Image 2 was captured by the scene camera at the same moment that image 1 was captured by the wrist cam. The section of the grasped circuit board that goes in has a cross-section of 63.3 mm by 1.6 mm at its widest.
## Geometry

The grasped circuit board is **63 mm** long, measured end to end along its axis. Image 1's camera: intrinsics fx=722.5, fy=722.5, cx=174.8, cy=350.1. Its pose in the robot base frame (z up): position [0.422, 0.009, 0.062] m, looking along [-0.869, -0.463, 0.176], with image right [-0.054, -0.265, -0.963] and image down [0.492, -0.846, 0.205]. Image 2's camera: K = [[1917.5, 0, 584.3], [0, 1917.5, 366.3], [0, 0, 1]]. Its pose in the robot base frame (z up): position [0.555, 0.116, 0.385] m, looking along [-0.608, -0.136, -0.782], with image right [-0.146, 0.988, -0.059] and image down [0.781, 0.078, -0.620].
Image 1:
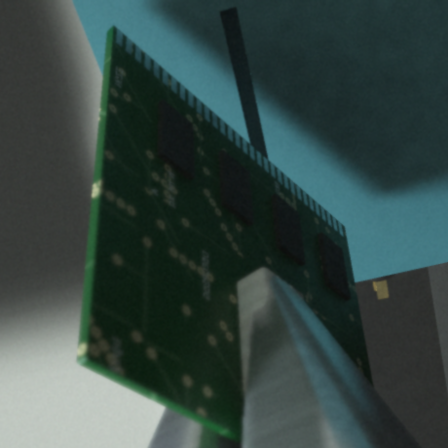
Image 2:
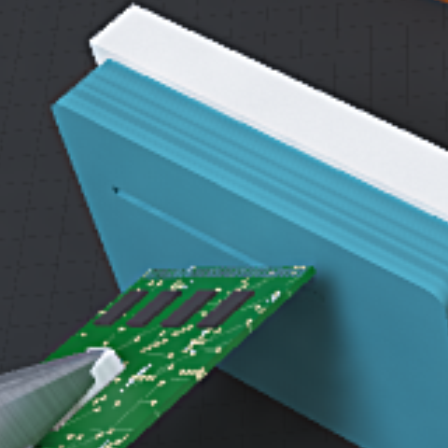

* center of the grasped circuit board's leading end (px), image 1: [242, 141]
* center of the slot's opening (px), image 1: [261, 158]
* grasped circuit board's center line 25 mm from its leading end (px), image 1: [250, 243]
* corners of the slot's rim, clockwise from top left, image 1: [219, 11], [236, 6], [290, 261], [278, 264]
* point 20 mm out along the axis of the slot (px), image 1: [276, 231]
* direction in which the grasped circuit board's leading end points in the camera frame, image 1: [0.00, -0.83, 0.56]
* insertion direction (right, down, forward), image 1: [-0.07, -0.82, 0.57]
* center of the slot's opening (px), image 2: [216, 243]
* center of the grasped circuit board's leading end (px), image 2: [230, 269]
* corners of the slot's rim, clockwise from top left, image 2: [112, 186], [323, 295], [325, 304], [115, 194]
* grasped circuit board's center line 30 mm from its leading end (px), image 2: [137, 352]
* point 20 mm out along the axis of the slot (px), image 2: [157, 300]
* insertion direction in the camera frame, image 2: [0.57, -0.67, 0.49]
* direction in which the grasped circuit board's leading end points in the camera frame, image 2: [0.57, -0.62, 0.54]
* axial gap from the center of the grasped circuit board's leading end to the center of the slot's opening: 5.9 mm
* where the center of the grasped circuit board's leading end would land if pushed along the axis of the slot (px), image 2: [247, 253]
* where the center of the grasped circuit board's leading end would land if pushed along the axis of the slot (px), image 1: [238, 121]
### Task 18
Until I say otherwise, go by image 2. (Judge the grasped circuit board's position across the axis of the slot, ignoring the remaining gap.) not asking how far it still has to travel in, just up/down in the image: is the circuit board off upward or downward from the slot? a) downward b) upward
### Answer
a
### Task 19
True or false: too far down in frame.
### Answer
True
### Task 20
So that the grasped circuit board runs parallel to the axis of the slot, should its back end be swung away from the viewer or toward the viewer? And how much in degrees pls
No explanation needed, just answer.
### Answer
away, 3 degrees
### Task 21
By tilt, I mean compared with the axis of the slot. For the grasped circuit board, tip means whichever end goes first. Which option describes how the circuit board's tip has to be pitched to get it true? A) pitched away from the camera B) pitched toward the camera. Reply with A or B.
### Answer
B
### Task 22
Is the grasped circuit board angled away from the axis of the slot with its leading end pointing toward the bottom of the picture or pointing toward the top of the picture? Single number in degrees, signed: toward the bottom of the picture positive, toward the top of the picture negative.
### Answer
3
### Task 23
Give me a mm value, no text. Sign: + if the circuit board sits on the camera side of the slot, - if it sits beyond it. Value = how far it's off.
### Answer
8.3
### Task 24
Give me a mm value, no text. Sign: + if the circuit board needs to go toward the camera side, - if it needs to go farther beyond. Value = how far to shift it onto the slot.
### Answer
-8.3
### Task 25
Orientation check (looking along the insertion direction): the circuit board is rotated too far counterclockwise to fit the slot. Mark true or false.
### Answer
True
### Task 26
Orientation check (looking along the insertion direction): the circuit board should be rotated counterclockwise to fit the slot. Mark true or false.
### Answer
False
